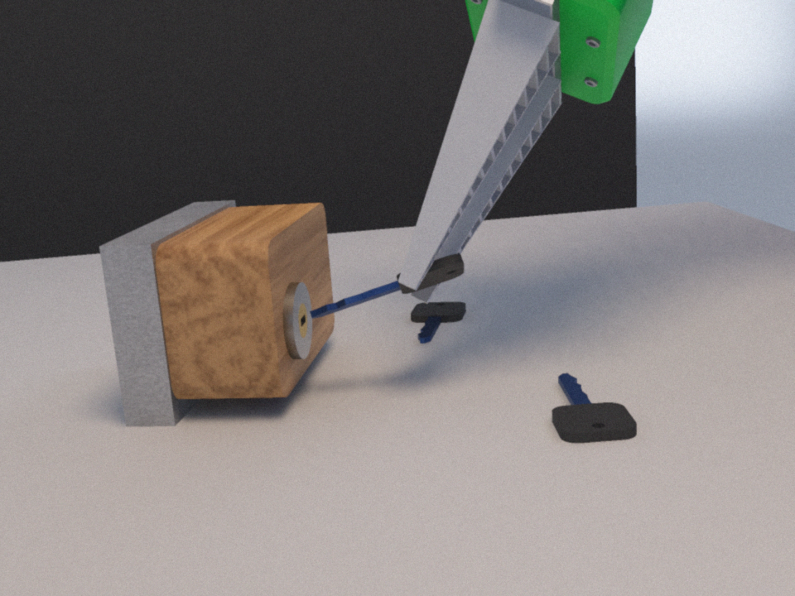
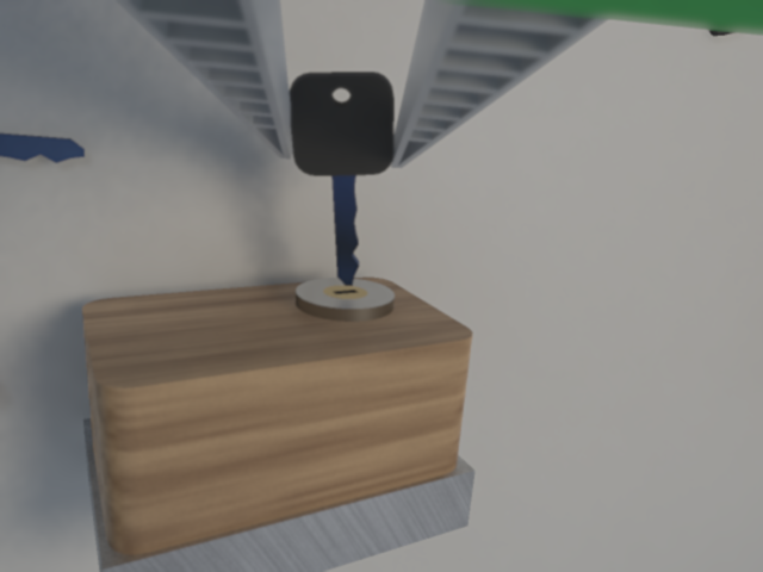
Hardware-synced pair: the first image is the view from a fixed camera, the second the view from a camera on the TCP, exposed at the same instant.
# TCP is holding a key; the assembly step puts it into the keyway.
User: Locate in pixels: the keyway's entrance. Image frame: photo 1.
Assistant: (303, 320)

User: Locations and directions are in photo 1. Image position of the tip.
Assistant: (311, 315)

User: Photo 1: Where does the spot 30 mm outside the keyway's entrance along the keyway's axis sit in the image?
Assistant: (387, 318)

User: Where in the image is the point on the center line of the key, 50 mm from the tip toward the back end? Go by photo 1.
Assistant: (447, 268)

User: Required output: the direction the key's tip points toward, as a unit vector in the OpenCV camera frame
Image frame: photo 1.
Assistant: [-0.95, 0.32, 0.01]

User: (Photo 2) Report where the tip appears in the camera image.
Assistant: (349, 283)

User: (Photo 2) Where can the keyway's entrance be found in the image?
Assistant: (345, 292)

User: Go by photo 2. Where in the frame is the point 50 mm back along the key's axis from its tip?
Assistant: (341, 99)

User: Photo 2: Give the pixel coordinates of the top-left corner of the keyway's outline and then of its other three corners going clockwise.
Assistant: (331, 291), (354, 289), (358, 292), (336, 294)

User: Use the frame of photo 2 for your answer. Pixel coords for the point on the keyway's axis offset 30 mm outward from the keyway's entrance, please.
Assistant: (351, 181)

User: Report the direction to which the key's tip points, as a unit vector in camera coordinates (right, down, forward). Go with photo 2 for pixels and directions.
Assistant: [0.00, 0.81, 0.58]

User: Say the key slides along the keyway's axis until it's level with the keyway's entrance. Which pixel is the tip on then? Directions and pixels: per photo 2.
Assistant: (348, 294)

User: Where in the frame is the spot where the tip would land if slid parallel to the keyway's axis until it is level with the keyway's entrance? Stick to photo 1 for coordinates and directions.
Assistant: (302, 315)

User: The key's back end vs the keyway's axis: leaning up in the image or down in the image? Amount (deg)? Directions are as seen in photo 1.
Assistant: up, 17°

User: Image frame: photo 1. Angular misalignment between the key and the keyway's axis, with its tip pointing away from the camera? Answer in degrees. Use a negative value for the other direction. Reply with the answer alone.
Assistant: -8

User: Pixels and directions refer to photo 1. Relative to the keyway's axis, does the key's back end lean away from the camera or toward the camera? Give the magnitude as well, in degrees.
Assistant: away, 8°

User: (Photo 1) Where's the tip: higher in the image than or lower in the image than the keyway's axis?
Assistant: higher

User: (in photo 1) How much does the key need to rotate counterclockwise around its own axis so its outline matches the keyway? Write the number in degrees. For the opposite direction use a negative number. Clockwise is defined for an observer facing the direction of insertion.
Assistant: 25
